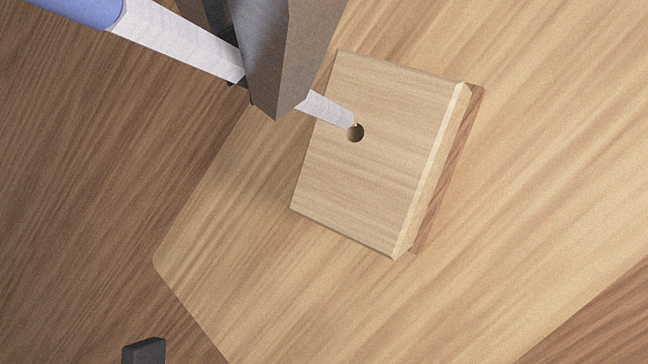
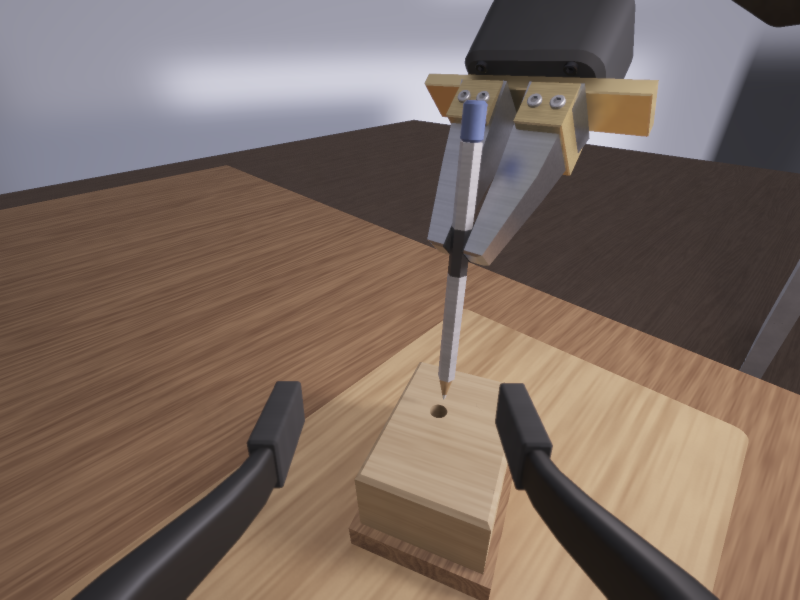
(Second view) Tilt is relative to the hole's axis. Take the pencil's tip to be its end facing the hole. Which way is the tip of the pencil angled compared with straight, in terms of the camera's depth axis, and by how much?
Toward the camera, 5°
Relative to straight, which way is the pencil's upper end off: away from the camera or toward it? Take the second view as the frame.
Its upper end is off away from the camera.
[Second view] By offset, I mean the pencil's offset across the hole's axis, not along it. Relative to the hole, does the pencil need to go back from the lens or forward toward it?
Forward toward the lens, 3 mm.
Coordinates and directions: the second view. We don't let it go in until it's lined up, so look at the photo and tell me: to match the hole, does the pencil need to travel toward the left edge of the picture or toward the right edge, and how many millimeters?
Toward the left edge, 2 mm
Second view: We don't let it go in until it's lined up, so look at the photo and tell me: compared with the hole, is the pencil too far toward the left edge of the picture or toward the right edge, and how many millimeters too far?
Toward the right edge, 2 mm
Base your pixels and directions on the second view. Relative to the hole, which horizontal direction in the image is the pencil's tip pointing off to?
Left
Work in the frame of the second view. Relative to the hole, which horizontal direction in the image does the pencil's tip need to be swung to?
Right
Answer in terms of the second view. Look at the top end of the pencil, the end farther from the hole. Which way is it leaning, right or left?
Right
